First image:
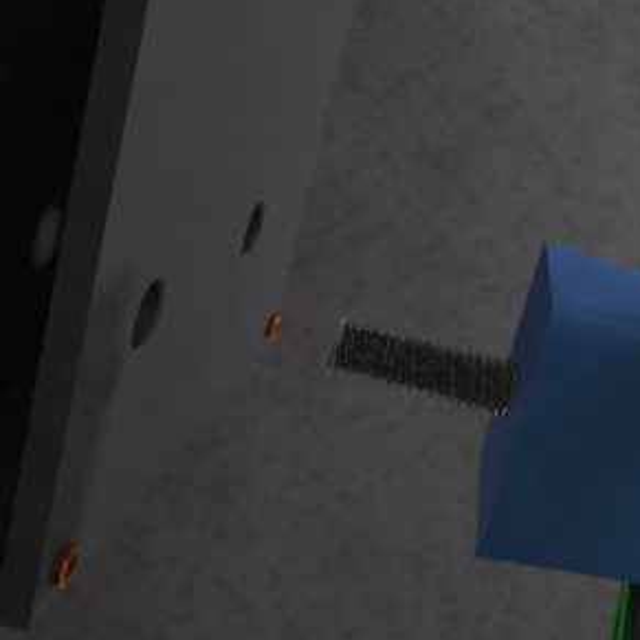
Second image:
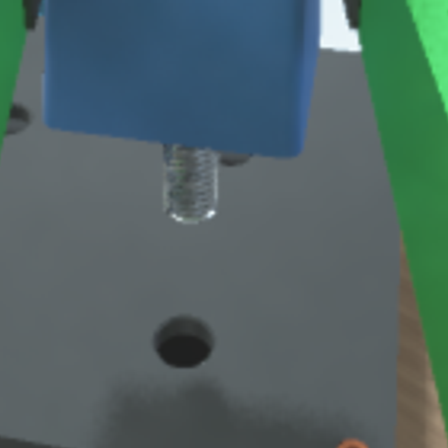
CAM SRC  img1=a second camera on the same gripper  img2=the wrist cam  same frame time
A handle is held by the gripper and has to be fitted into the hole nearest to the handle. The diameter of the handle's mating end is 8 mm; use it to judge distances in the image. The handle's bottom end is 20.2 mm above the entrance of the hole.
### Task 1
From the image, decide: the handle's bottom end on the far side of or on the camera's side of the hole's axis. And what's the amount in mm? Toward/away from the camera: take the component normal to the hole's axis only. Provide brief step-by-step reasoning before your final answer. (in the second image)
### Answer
The second image: leading end at (190, 205), hole at (184, 341)
The first image: leading end at (334, 344), hole at (148, 316)
Let g be the gap along the axis, d the offset away from the second image's camera, and s the offset to the right in the second image
s ≈ 1.0 mm
In the second image it looks 18.1 mm out along the axis: 0.64 g + 0.77 d = 18.1
In the first image it looks 21.1 mm out along the axis: 0.97 g + 0.21 d + 0.14 s = 21.1
Solving: g = 20.1 mm, d = 6.8 mm
Final answer: far side, 6.8 mm
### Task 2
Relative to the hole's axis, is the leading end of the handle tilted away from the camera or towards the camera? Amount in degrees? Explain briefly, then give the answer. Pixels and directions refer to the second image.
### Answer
If it were straight, the handle would be seen about 46° from end-on
It's seen about 51° from end-on
Its rear end leans 51 - 46 = 5° away from the camera, so its leading end points towards the camera
Final answer: towards, 5°
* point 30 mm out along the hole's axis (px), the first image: (402, 389)
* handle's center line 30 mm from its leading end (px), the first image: (566, 403)
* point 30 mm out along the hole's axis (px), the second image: (183, 188)
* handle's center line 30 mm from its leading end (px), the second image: (192, 26)
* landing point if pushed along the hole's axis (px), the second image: (190, 304)
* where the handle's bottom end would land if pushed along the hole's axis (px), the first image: (169, 296)
